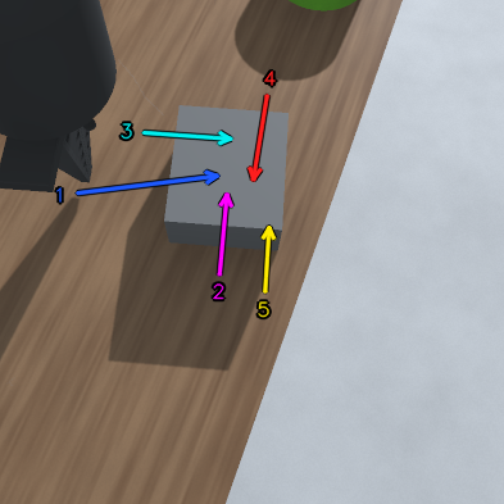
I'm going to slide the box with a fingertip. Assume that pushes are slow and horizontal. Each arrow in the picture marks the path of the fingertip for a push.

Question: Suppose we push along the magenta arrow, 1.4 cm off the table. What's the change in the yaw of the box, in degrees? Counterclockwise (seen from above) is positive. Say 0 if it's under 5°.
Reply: 0
